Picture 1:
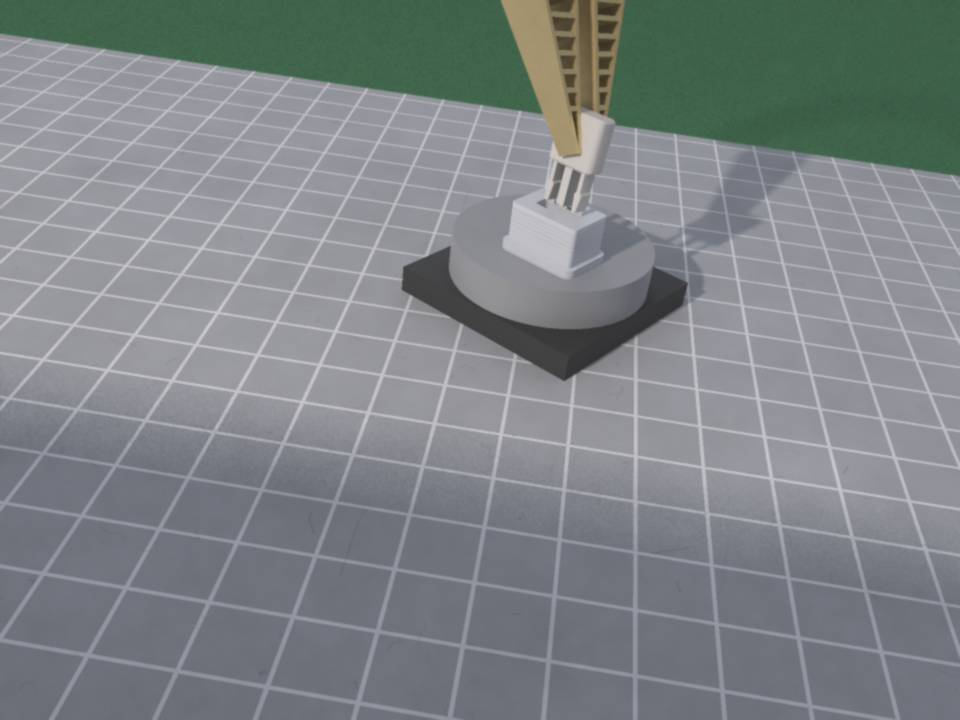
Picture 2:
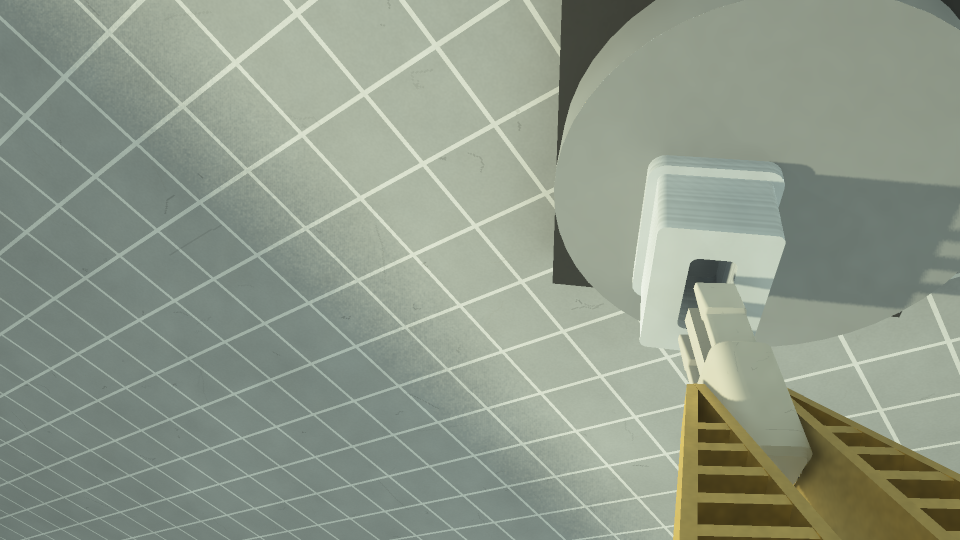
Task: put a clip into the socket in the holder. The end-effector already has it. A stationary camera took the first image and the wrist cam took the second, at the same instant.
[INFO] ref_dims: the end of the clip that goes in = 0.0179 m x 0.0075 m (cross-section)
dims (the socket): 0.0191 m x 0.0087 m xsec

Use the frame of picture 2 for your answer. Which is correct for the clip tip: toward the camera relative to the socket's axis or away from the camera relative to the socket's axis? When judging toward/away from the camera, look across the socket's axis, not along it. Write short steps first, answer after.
Picture 2: tip at x=705, y=313, socket at x=706, y=296
Picture 1: tip at x=564, y=204, socket at x=559, y=208
Let g be the gap along the axis, d the offset away from picture 2's camera, and s the offset to the right in picture 2
s ≈ -0.3 mm
In picture 2 it looks 3.2 mm out along the axis: 0.69 g + 0.72 d = 3.2
In picture 1 it looks 1.8 mm out along the axis: 0.91 g - 0.15 d + 0.4 s = 1.8
Solving: g = 2.5 mm, d = 2.1 mm
So: Away

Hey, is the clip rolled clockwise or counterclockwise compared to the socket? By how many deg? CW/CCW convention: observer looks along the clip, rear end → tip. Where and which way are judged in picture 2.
Clockwise, 3°

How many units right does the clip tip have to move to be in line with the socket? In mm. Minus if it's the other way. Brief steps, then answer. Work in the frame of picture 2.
Tip at x=705, y=313, socket at x=706, y=296
Gap along the axis ≈ 2.5 mm
Pushed straight in, it lands at x=704, y=304
Its miss has a component of 1.8 px left
Scale that way ≈ 5.34 px/mm
Offset = 1.8 / 5.34 = 0.3 mm
So: 0.3

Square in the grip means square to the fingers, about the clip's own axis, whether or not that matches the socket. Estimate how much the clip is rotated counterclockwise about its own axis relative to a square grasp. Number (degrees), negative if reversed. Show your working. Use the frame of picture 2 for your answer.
Across its tip, its midline runs from x=686, y=312 to x=724, y=313
Square in the fingers, that would run from x=686, y=312 to x=724, y=313
So it's rolled about 0°
So: 0

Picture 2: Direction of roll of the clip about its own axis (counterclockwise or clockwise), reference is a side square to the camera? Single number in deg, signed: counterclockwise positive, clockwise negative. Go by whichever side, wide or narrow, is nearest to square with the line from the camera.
-24
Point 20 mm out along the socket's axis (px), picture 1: x=567, y=162
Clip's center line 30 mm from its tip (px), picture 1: x=583, y=133
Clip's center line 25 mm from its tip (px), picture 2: x=738, y=420
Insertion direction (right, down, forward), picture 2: [0.19, -0.67, 0.72]
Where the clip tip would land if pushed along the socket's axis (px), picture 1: x=563, y=210

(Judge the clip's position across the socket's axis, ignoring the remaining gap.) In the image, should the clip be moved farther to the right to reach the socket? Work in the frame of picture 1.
No

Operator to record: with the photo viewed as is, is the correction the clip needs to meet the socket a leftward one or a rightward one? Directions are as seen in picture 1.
Leftward
